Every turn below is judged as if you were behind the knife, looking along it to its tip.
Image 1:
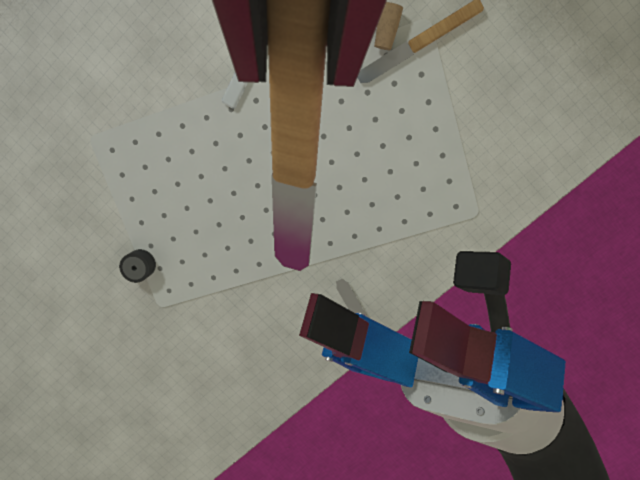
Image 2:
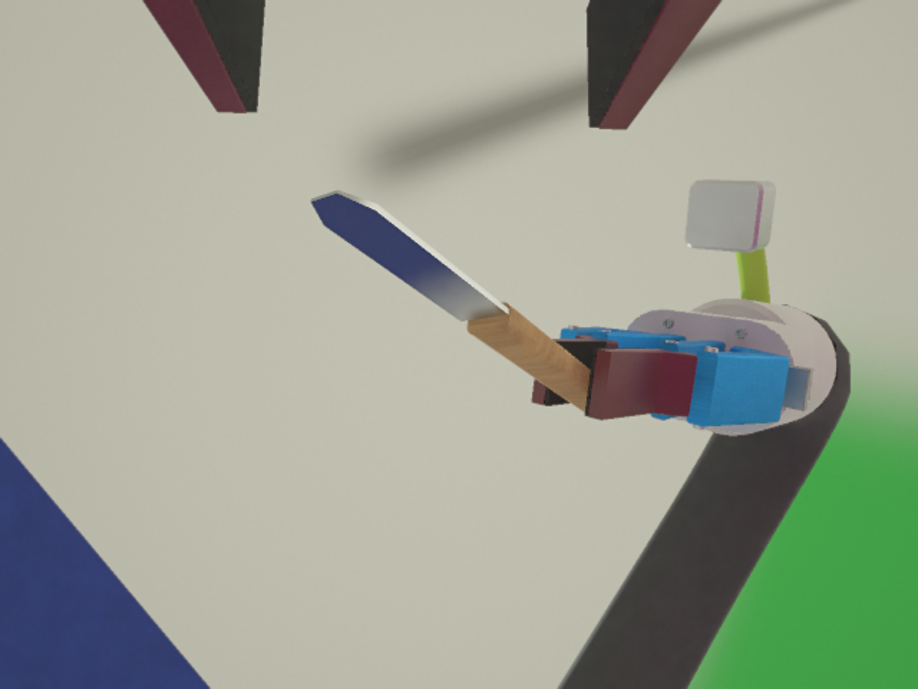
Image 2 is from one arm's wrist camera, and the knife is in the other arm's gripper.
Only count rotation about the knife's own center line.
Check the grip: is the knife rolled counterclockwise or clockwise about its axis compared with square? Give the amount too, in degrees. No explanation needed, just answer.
16.2° clockwise
